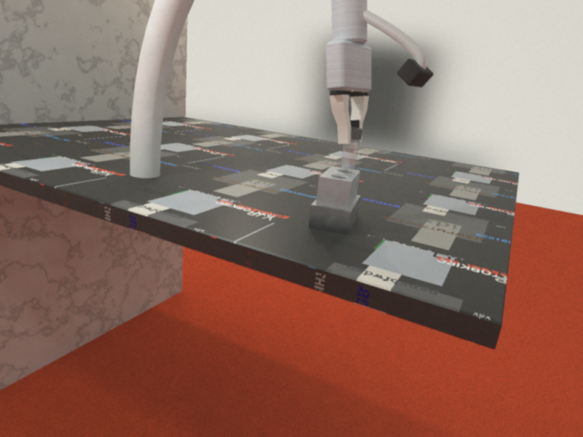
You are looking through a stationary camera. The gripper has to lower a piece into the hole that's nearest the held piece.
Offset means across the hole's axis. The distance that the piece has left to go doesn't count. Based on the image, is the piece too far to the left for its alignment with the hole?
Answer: No
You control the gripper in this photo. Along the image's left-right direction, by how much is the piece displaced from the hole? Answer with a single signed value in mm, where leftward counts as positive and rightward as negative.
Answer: -3 mm
